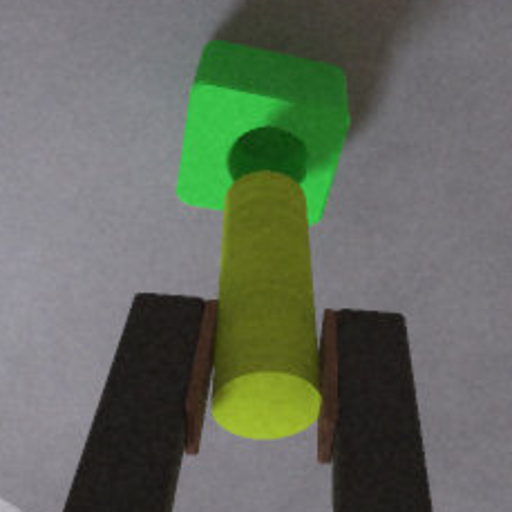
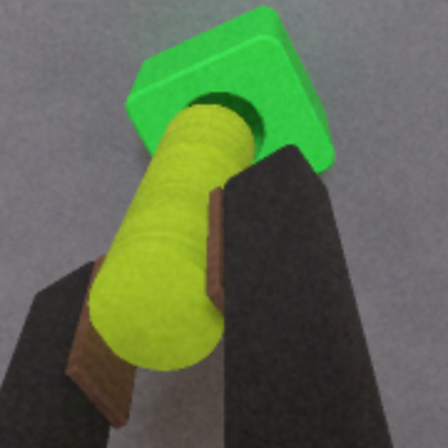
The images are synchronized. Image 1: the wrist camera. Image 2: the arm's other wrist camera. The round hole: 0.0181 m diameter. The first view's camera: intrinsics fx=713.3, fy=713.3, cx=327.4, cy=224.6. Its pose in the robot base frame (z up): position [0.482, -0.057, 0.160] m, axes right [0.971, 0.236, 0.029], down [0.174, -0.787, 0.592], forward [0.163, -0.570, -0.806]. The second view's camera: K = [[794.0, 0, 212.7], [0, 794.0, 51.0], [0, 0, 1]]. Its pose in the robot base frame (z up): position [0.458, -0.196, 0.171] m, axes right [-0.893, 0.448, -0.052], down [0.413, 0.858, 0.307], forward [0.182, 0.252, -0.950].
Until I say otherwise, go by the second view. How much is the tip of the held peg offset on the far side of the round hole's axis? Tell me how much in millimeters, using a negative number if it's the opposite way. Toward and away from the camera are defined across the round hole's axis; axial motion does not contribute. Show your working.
The second view: leading end at (208, 147), round hole at (220, 135)
The first view: leading end at (265, 204), round hole at (269, 163)
Let g be the gap along the axis, d the offset away from the second view's camera, and s the offset to the right in the second view
s ≈ -2.0 mm
In the second view it looks 2.5 mm out along the axis: 0.41 g + 0.91 d + 0.01 s = 2.5
In the first view it looks 8.8 mm out along the axis: 0.52 g - 0.65 d - 0.55 s = 8.8
Solving: g = 11.7 mm, d = -2.5 mm
=> -2.5

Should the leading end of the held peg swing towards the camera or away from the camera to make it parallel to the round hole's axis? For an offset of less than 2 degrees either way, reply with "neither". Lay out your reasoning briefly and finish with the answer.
Leading end at (208, 147)
50 mm back along its center line: (159, 302)
If it were straight, that would be at (186, 310)
The difference has a component of 3.7 px towards the camera
At about 6.58 px/mm, that's 3.7 / 6.58 = 0.6 mm
Its tail end leans asin(0.6 / 50) = 1° that way, so its leading end points away from the camera
=> neither

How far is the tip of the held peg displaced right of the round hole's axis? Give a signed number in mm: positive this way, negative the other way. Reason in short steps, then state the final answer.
Leading end at (208, 147), round hole at (220, 135)
Gap along the axis ≈ 11.7 mm
Pushed straight in, it lands at (212, 123)
Its miss has a component of 9.7 px left
Scale that way ≈ 4.91 px/mm
Offset = 9.7 / 4.91 = 2.0 mm
=> -2.0
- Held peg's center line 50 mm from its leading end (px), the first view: (266, 396)
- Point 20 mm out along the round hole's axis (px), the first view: (265, 215)
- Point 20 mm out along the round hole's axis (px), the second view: (215, 180)
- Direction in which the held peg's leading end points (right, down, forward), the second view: [0.12, -0.29, 0.95]
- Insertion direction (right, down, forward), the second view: [0.05, -0.31, 0.95]
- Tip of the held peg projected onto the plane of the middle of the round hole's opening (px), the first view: (267, 175)

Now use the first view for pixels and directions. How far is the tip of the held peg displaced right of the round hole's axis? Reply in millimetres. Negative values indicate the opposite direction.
-0.1

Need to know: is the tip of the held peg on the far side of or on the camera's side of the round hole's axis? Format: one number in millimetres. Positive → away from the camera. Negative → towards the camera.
3.2
